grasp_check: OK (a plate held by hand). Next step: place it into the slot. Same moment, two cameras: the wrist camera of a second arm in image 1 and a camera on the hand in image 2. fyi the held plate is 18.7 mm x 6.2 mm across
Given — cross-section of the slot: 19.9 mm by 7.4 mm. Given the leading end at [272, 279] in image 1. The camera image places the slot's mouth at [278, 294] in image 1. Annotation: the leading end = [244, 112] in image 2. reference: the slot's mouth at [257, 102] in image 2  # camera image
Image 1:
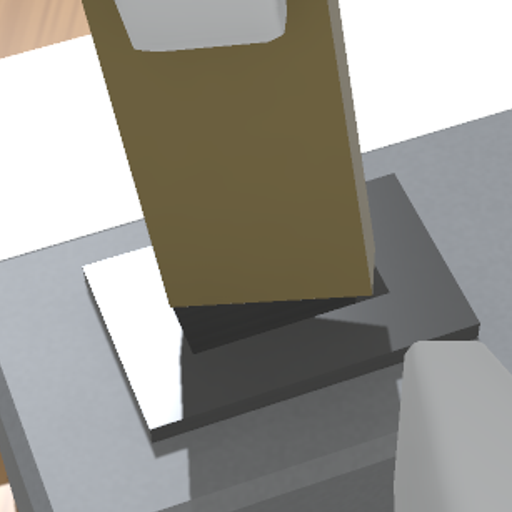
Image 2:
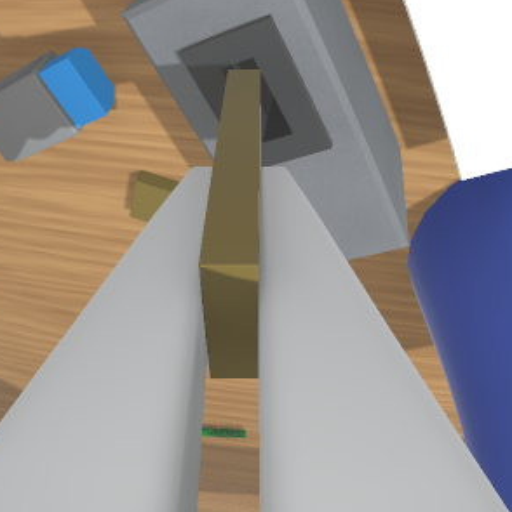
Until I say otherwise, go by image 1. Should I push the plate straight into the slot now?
No. Tilt the plate's back end 8° to the right and 8° nearer to the camera, pivoting on its leading end. Turn it 25° anticlockwise, as seen from its back end. Move the plate 1 mm to the right and 2 mm further from the camera. Then push it straight in.
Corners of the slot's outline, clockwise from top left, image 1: [167, 296], [359, 237], [389, 292], [193, 354]
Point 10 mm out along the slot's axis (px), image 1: [277, 226]
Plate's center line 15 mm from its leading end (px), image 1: [245, 152]
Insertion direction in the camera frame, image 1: [0.02, 0.54, 0.84]
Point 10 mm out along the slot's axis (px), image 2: [250, 129]
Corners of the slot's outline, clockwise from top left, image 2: [220, 69], [253, 57], [293, 133], [262, 143]
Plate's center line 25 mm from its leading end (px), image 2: [240, 175]
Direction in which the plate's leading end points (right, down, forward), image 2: [-0.03, -0.55, 0.83]
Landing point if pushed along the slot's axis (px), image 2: [248, 100]
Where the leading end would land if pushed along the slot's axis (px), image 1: [273, 310]

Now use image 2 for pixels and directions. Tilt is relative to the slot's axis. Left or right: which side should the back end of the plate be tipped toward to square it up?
Left

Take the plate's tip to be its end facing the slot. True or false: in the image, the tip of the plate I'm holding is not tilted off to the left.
False
